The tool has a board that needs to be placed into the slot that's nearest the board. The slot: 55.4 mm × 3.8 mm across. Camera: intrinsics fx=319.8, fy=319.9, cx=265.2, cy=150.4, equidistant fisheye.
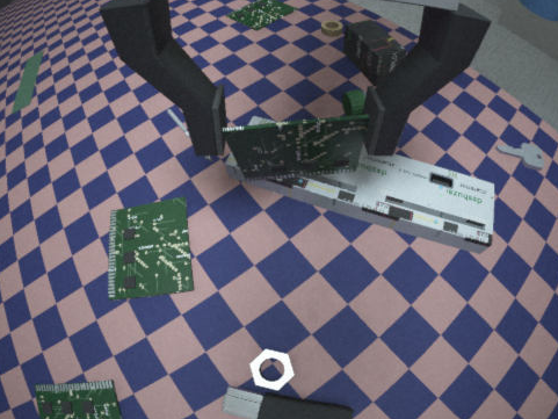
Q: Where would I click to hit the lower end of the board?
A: x=300, y=175
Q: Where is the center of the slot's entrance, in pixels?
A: x=303, y=173
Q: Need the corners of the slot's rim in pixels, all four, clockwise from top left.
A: x=256, y=156, x=357, y=186, x=355, y=193, x=252, y=161
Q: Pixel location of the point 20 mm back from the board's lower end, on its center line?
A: x=298, y=156
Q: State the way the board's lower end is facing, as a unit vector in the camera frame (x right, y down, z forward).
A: [0.14, 0.46, 0.87]
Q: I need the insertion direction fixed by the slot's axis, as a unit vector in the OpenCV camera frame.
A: [0.10, 0.61, 0.79]
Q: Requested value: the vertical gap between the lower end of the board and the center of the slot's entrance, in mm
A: 5.9
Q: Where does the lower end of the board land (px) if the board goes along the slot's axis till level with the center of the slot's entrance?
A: x=300, y=181
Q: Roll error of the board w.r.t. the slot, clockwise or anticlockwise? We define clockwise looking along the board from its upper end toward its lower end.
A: anticlockwise
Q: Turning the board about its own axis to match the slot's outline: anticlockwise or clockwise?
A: clockwise
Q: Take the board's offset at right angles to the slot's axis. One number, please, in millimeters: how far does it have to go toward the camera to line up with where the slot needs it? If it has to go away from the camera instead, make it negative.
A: -4.7 mm
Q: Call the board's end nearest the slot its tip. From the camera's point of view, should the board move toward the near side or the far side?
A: Toward the far side.
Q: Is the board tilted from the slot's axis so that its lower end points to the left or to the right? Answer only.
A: right
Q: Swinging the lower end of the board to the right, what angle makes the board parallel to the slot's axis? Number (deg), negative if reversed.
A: -2
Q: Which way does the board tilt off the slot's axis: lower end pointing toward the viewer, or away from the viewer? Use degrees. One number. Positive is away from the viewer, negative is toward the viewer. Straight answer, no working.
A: 10
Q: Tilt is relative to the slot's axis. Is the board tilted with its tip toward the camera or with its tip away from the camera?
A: It's tilted 10° with its tip away from the camera.
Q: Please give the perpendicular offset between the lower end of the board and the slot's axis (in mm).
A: 5.0
